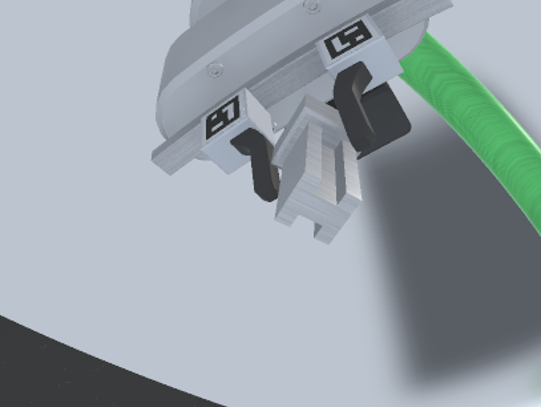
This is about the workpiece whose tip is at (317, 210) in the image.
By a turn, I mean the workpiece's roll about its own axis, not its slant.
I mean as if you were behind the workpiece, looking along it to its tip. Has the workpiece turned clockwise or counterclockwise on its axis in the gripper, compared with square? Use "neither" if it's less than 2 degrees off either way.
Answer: clockwise
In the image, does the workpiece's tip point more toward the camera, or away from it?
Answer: toward
